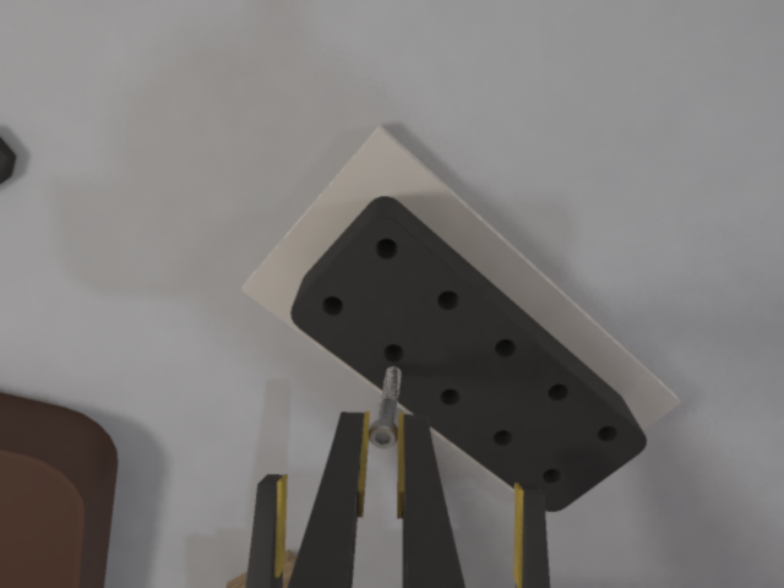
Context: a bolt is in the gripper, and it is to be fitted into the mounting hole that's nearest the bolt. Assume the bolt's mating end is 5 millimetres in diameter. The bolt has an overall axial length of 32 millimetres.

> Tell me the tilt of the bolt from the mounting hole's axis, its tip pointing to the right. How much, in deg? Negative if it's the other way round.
+5
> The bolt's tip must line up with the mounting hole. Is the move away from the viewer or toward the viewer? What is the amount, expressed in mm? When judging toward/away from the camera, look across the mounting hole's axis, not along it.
6 mm toward
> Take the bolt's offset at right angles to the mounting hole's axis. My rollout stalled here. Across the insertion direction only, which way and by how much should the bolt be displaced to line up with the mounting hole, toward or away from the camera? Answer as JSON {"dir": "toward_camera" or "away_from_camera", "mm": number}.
{"dir": "toward_camera", "mm": 6}
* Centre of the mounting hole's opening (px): (393, 353)
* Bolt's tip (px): (393, 373)
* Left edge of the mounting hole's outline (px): (383, 353)
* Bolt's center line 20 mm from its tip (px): (387, 411)
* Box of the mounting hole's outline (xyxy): [383, 344, 403, 362]
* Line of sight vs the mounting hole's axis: 31°
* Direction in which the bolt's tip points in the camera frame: [0.09, -0.42, 0.90]
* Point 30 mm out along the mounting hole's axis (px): (392, 410)
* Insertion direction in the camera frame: [0.01, -0.42, 0.91]
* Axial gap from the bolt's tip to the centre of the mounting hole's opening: 2 mm
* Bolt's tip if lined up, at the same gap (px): (393, 356)
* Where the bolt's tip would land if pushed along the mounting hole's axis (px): (393, 369)
